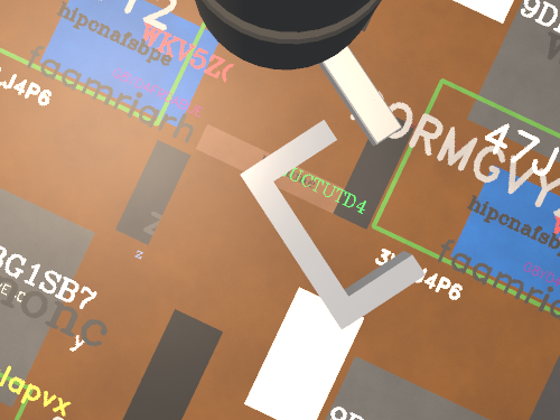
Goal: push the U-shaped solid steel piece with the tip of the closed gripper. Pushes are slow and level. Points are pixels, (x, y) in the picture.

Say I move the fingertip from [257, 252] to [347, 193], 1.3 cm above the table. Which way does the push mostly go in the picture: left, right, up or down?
right

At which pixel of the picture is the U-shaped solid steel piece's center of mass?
[318, 231]

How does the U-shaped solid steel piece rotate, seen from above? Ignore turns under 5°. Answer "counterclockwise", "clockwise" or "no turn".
clockwise
